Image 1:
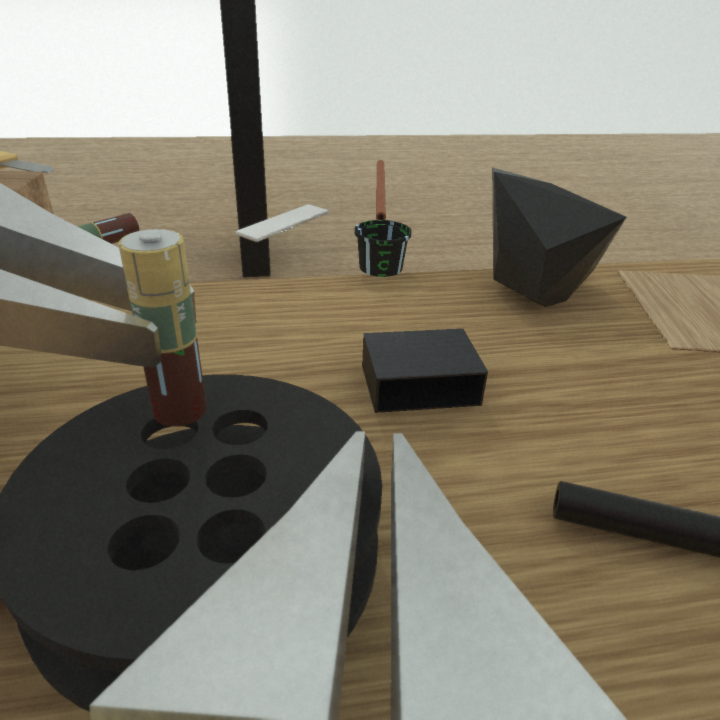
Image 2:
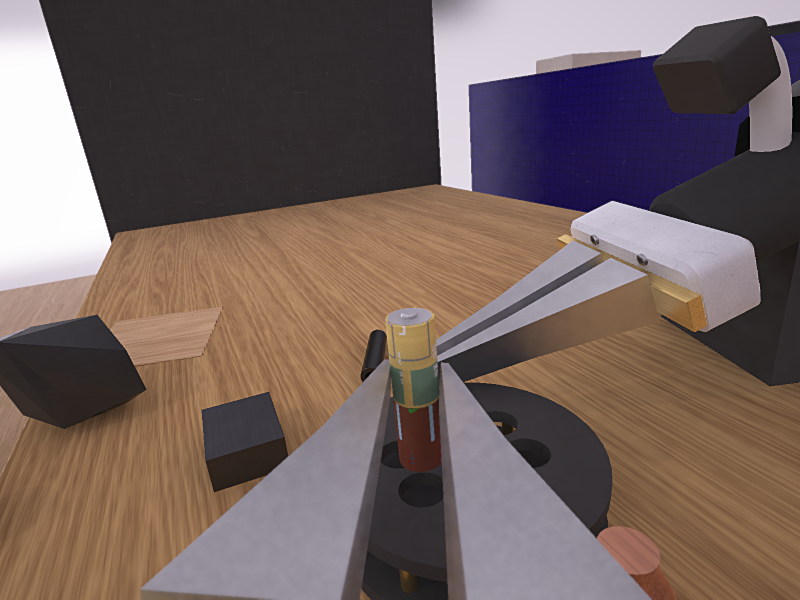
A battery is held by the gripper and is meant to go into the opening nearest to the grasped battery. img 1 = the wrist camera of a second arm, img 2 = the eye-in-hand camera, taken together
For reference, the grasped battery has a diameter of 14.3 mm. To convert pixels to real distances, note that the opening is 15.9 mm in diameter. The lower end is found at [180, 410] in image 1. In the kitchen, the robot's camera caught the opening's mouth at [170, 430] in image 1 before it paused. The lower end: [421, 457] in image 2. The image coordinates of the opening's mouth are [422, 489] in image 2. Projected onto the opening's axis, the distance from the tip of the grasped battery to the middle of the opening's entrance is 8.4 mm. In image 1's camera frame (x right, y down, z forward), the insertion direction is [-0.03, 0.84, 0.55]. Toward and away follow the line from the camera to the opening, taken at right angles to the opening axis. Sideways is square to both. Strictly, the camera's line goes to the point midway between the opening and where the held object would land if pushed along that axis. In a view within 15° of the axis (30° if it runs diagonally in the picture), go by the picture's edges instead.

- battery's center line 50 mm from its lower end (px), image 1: [150, 239]
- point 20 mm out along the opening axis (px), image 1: [159, 372]
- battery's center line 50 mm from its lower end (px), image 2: [409, 316]
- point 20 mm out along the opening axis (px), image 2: [418, 437]
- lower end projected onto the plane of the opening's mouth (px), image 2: [423, 478]
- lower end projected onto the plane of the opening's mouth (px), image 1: [184, 434]
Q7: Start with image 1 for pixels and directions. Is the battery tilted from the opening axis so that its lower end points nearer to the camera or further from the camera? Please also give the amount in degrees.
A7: 0 deg
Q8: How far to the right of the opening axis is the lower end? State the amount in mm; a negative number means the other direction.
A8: 3.6
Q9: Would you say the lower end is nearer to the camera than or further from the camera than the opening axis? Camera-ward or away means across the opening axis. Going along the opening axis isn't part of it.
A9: nearer
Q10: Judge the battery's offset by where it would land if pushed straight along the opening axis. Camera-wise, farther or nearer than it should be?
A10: Nearer
